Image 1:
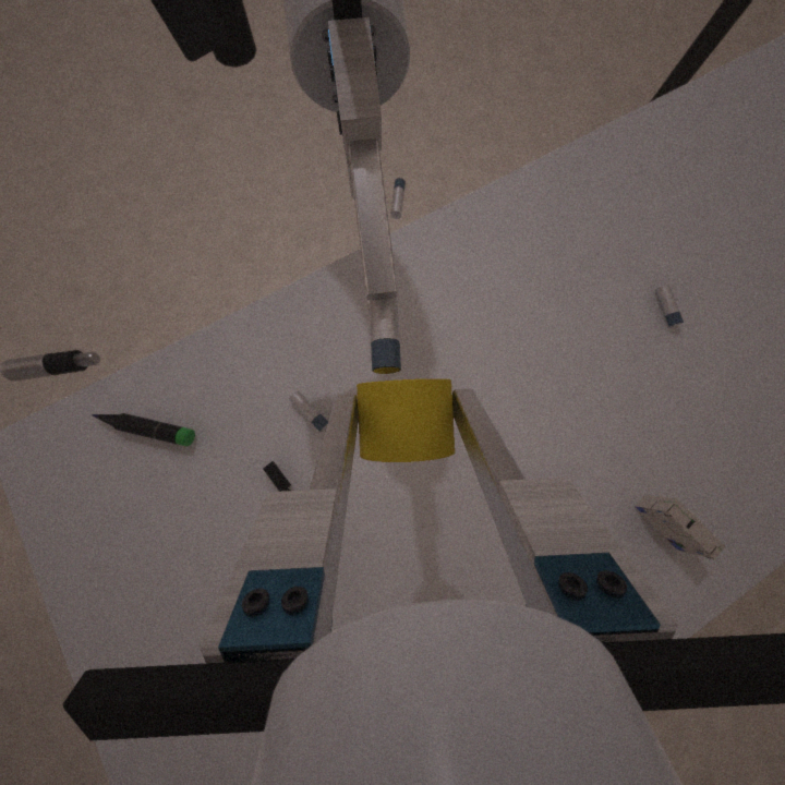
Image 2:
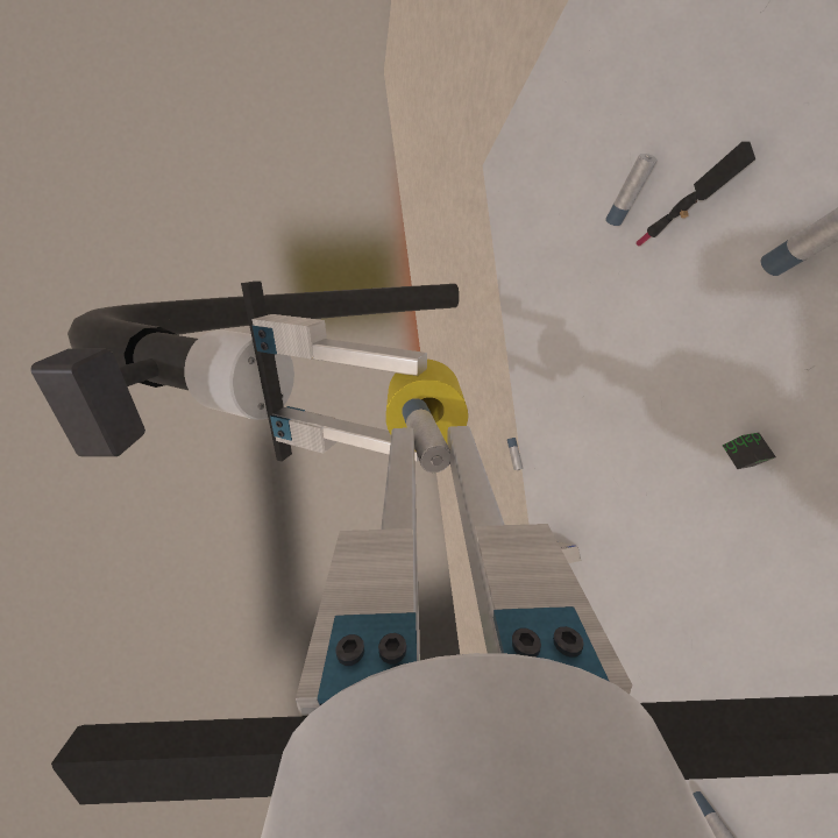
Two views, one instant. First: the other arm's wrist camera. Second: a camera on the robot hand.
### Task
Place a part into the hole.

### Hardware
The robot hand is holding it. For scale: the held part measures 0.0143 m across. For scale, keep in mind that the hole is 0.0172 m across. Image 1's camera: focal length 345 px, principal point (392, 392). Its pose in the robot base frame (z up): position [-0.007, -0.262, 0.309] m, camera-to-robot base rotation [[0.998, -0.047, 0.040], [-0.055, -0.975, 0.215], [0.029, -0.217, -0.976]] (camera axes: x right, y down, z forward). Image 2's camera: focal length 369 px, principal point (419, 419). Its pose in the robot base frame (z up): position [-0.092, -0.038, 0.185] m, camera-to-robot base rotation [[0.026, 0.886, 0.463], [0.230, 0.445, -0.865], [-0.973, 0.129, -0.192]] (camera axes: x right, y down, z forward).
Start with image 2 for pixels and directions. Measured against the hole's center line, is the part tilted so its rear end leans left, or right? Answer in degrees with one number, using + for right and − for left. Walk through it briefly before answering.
Tip at (414, 410)
50 mm back along its center line: (436, 459)
If it were straight, that would be at (417, 461)
The difference has a component of 19.2 px right
At about 2.32 px/mm, that's 19.2 / 2.32 = 8.3 mm
Its rear end leans asin(8.3 / 50) = 10° that way, so its tip points left
So: 10

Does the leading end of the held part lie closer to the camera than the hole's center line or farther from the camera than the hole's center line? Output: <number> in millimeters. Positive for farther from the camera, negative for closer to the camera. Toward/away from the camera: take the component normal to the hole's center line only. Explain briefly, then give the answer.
Image 2: tip at (414, 410), hole at (429, 411)
Image 1: tip at (386, 370), hole at (394, 382)
Let g be the gap along the axis, d the offset away from image 2's camera, and s the offset to the right in image 2
s ≈ -8.1 mm
In image 2 it looks -1.6 mm out along the axis: 0.45 g + 0.89 d + 0.04 s = -1.6
In image 1 it looks 5.9 mm out along the axis: 1.0 g - 0.05 s = 5.9
Solving: g = 5.5 mm, d = -4.2 mm
So: -4.2

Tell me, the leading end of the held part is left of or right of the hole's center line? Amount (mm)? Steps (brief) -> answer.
Tip at (414, 410), hole at (429, 411)
Gap along the axis ≈ 5.6 mm
Pushed straight in, it lands at (414, 405)
Its miss has a component of 14.2 px left
Scale that way ≈ 1.76 px/mm
Offset = 14.2 / 1.76 = 8.1 mm
So: 8.1 mm left
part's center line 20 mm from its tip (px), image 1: (384, 331)
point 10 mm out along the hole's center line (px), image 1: (393, 363)
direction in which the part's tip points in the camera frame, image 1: [0.05, 0.98, -0.18]
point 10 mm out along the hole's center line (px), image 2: (430, 419)
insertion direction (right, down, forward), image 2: [-0.03, -0.46, 0.89]
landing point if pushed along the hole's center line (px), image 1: (387, 382)
